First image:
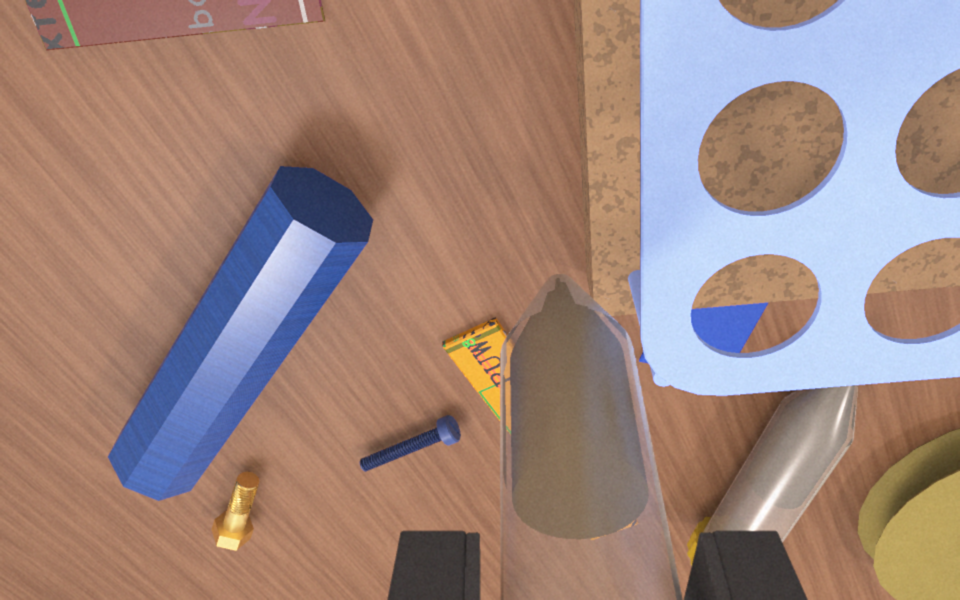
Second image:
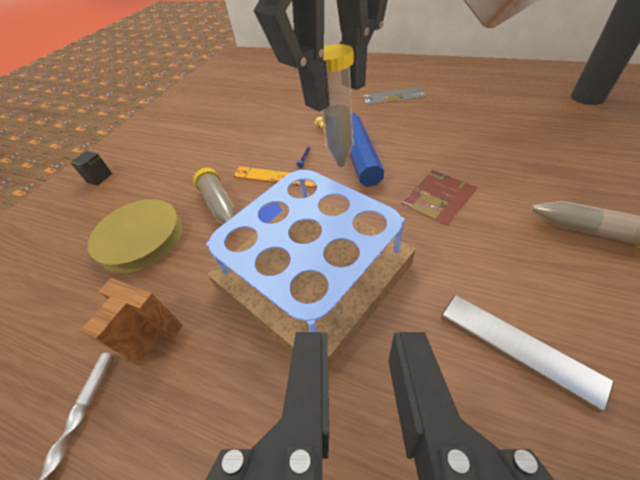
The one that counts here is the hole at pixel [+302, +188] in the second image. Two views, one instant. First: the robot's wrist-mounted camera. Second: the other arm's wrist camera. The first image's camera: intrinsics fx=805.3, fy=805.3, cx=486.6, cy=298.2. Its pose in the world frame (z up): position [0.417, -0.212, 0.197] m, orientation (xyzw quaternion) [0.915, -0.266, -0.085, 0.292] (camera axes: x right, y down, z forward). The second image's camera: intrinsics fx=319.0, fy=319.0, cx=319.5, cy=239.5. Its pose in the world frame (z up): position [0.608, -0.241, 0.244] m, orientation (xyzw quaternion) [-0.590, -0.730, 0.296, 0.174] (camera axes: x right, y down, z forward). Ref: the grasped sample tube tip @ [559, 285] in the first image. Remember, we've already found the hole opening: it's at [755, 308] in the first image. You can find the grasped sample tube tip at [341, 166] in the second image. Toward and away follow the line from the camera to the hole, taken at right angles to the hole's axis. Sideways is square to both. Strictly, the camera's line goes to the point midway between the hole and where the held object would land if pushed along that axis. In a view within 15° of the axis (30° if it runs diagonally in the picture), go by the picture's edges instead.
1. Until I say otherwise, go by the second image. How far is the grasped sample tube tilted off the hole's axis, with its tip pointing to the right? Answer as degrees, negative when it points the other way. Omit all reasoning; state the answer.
1

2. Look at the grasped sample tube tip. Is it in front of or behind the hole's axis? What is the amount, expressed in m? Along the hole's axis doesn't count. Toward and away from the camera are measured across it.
Behind, 0.0200 m

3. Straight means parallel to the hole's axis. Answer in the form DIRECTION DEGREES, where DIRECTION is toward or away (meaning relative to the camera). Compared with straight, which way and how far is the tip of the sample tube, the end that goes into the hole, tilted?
toward 3

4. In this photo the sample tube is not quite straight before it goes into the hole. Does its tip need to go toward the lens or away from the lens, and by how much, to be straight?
Away from the lens, 3°

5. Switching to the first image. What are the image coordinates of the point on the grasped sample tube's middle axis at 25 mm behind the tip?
[567, 373]

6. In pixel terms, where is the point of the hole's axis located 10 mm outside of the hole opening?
[769, 338]

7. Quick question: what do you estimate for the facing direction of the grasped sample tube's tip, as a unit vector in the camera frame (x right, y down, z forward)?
[0.01, -0.62, 0.78]

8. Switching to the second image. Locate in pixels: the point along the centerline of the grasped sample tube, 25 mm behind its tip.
[339, 141]

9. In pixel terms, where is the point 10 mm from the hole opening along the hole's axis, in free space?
[300, 179]

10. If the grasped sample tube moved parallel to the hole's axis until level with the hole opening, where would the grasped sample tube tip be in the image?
[341, 168]

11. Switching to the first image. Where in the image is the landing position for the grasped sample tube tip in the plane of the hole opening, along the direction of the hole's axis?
[558, 276]
